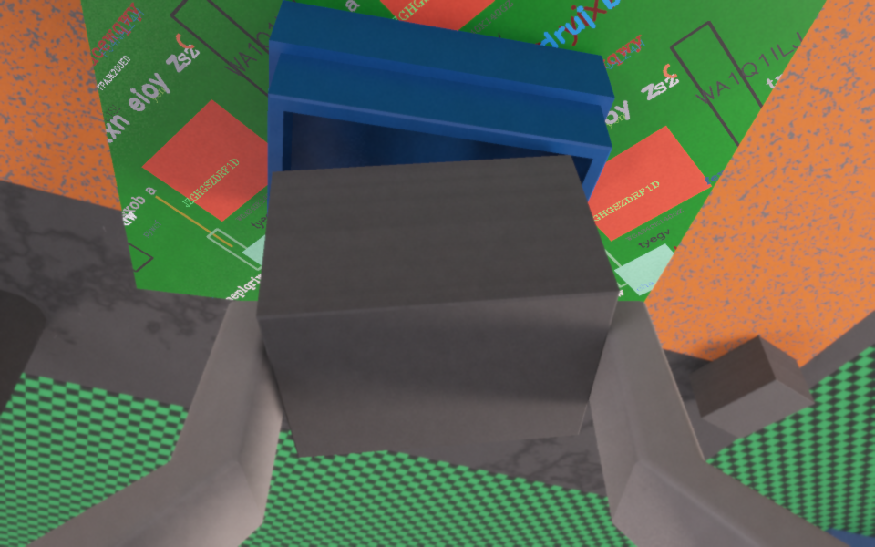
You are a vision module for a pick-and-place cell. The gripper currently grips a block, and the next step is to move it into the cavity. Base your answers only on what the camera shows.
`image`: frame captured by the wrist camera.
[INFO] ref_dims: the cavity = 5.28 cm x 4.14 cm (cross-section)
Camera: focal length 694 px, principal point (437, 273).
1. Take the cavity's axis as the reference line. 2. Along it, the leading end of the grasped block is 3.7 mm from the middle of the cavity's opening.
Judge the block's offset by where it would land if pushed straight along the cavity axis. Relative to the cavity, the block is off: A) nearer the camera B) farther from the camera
B
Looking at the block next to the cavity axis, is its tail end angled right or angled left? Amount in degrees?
5.5° right
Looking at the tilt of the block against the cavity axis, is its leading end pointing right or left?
left
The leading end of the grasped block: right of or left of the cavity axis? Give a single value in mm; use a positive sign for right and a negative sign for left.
1
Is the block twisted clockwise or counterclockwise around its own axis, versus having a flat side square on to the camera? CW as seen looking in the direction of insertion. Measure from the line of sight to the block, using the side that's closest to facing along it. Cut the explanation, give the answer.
clockwise
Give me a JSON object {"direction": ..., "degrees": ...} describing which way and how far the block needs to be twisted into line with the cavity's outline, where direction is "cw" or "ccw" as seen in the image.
{"direction": "cw", "degrees": 10.3}
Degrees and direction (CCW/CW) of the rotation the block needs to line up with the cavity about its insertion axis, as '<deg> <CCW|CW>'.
10.3 CW
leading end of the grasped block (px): (424, 244)
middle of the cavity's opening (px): (422, 225)
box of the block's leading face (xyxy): [272, 153, 570, 319]
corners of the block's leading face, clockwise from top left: (272, 170), (570, 153), (544, 302), (304, 319)
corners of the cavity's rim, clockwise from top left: (283, 110), (593, 158), (527, 312), (279, 281)
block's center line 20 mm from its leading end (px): (434, 327)
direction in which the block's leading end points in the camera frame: [-0.09, -0.73, 0.68]
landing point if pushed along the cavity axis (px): (425, 230)
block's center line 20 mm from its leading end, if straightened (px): (422, 327)
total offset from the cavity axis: 1 mm
